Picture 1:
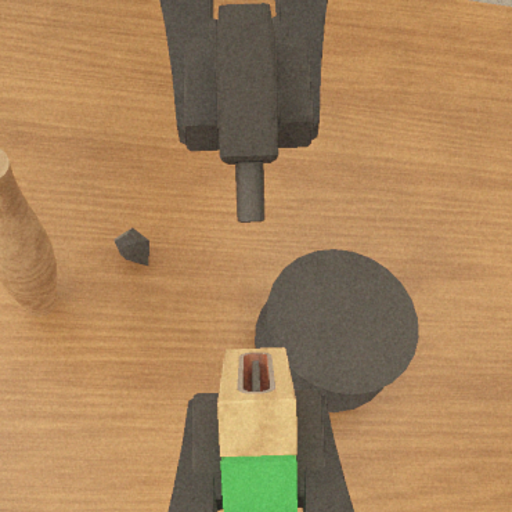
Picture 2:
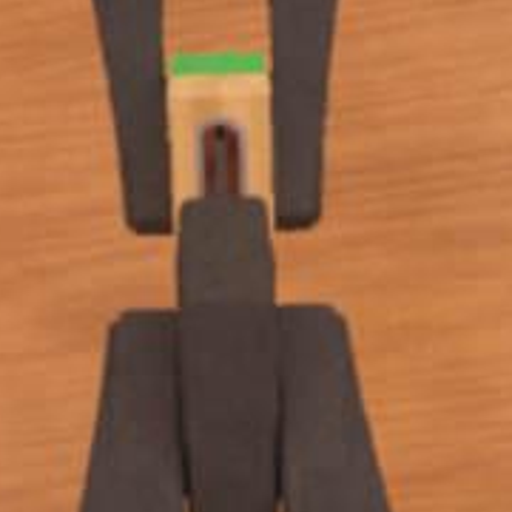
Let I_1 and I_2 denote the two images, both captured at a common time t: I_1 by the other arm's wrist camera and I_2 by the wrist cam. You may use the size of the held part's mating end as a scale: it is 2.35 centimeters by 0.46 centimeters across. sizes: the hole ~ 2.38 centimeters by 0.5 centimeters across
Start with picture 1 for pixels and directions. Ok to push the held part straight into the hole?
Yes. It's lined up and straight, so guide it straight in.
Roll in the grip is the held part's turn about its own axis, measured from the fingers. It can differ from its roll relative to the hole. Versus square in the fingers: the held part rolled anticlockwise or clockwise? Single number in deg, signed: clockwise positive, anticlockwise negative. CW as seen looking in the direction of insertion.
0
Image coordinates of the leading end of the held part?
(251, 217)
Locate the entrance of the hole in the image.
(255, 370)
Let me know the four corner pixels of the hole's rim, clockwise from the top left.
(243, 353), (266, 353), (270, 391), (242, 392)
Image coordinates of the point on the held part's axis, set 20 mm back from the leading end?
(247, 96)
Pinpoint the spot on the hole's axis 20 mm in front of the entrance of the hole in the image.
(252, 269)
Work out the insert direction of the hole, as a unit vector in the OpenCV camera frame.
[0.03, 0.95, 0.32]
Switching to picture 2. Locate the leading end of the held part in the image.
(226, 293)
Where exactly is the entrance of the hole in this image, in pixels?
(223, 209)
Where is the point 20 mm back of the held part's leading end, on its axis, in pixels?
(229, 373)
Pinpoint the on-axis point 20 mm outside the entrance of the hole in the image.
(225, 263)
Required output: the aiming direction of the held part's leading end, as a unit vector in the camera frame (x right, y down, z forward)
[-0.02, -0.36, 0.93]
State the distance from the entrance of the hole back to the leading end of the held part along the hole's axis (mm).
29.3
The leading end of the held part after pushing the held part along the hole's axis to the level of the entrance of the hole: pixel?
(223, 209)
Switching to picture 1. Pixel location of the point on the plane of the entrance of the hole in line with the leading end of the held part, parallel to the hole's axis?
(255, 370)
